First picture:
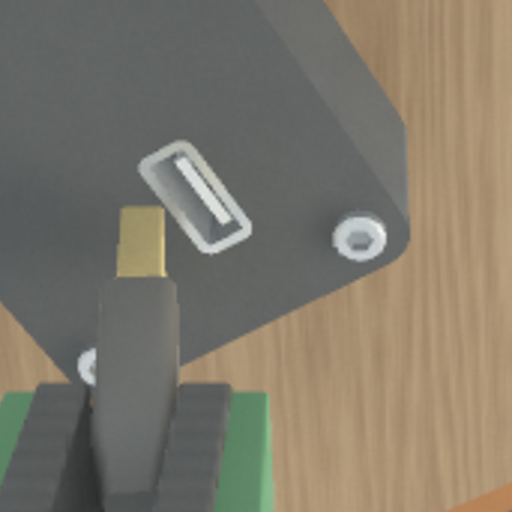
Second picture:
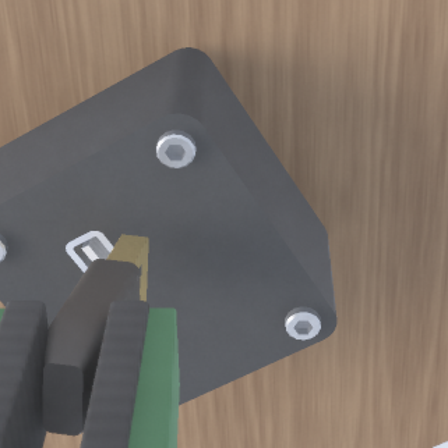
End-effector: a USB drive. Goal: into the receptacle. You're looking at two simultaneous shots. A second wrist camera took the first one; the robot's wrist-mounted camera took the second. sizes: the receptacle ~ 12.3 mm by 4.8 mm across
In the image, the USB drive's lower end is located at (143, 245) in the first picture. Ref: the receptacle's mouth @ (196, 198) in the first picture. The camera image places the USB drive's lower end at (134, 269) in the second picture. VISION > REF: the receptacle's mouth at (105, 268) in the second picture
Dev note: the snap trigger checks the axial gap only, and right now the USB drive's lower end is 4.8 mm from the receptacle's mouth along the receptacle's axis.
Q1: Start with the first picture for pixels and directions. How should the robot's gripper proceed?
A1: Swing the USB drive's rear end 10 degrees to the left and 9 degrees nearer to the camera, pivoting on its tip. Twist it 34 degrees anticlockwise, as seen from its rear end. Move the USB drive 0.43 cm to the right and 0.47 cm nearer to the camera. Then guide it straight in.
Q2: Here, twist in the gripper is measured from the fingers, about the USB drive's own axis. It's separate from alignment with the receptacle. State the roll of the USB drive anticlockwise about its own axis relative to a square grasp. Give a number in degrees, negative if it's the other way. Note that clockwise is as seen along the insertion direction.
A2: -4
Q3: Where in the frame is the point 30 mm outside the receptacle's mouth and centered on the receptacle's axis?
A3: (156, 360)
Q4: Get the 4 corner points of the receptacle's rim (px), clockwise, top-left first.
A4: (147, 167), (183, 148), (243, 228), (208, 246)
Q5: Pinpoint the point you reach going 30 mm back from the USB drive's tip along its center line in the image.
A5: (136, 463)
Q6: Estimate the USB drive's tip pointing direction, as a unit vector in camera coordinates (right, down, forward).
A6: [-0.12, -0.61, 0.79]
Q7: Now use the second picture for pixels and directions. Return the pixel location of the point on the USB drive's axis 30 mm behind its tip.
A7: (78, 370)
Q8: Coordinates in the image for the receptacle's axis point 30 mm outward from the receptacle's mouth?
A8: (74, 399)
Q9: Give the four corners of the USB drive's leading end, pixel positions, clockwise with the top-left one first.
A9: (121, 233), (149, 236), (146, 305), (119, 301)
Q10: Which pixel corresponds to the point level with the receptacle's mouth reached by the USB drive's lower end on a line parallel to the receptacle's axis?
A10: (137, 251)
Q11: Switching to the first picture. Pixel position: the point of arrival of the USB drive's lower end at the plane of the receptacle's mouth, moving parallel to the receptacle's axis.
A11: (150, 222)
